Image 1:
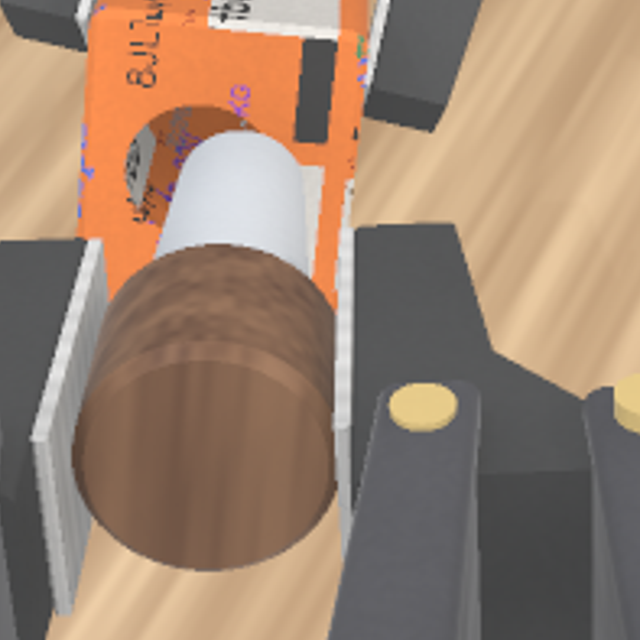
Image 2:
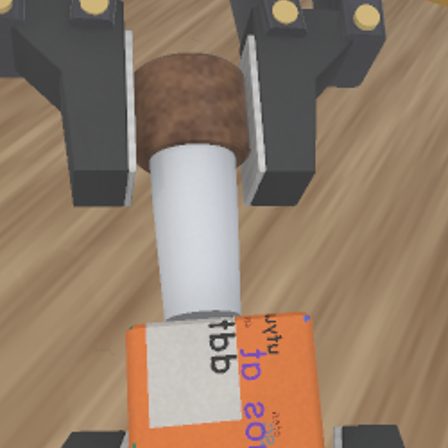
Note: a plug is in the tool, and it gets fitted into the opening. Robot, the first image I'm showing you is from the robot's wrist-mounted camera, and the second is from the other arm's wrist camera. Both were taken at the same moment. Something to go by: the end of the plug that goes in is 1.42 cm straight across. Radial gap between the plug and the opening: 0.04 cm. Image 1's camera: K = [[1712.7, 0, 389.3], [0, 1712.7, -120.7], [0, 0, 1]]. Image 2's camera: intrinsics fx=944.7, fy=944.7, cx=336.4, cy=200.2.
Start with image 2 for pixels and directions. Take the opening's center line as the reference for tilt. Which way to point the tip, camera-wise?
Toward the camera.
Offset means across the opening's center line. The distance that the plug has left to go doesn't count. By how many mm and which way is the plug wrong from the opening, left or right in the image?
4.3 mm left
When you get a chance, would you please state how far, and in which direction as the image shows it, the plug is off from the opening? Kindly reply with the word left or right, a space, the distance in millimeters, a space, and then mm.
left 4.3 mm
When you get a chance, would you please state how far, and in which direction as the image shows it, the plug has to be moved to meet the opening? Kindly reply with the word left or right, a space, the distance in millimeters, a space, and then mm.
right 4.3 mm
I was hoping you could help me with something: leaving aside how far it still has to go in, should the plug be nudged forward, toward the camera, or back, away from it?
back
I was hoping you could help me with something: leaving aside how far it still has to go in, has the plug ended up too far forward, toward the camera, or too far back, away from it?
forward
